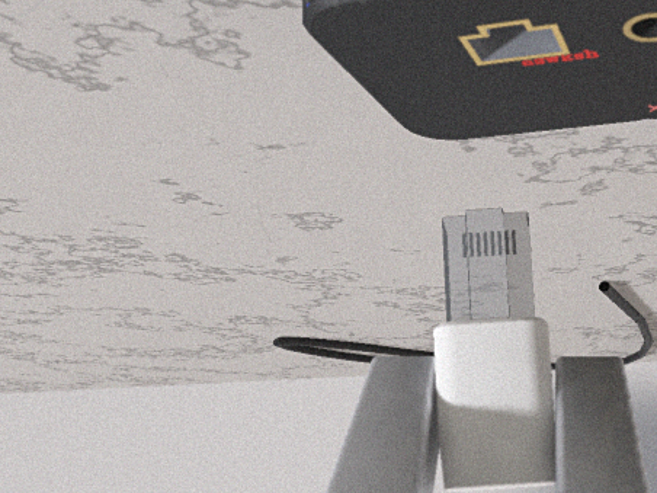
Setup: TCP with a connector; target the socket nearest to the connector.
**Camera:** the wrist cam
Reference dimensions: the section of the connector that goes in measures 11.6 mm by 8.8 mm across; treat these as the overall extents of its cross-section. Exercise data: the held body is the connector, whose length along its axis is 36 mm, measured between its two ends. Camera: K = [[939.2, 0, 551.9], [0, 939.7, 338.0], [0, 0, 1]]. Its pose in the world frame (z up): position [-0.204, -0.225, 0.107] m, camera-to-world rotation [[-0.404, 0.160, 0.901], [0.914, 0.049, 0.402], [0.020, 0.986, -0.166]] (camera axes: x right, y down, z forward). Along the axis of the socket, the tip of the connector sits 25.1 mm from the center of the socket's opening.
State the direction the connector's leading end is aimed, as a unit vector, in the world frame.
[0.04, -0.03, -1.00]
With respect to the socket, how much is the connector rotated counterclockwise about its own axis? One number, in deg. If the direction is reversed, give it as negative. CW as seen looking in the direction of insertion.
-13
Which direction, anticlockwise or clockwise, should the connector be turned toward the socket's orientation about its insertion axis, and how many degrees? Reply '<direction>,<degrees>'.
anticlockwise,13
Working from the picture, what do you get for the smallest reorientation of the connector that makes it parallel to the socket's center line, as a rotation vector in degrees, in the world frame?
[2, 2, 0]
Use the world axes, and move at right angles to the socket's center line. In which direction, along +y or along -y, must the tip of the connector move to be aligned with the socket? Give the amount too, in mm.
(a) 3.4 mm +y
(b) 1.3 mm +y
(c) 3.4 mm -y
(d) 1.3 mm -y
a
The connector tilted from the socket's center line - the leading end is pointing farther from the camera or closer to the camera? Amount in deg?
Farther, 2°
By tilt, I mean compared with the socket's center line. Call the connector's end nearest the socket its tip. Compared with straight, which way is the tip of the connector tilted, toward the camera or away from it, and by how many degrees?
Away from the camera, 2°
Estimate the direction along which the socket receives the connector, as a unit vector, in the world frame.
[0.00, 0.00, -1.00]
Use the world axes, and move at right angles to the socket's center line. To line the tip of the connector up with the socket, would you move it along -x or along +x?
-x
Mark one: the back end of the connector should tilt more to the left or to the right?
left
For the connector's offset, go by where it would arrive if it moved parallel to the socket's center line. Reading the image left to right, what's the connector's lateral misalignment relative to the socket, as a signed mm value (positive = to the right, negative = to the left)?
-4.2 mm
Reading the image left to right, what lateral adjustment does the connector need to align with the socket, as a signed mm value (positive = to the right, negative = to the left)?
+4.2 mm
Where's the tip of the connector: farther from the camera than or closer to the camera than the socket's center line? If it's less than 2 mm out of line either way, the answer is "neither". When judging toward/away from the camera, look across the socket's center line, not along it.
neither
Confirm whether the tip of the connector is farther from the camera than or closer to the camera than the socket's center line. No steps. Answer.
Farther
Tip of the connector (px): [486, 221]
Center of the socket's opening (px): [515, 45]
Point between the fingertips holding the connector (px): [498, 388]
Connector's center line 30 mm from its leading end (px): [498, 439]
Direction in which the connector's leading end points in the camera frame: [-0.07, -0.98, 0.19]
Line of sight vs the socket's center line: 63°
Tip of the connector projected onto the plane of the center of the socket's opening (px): [485, 49]
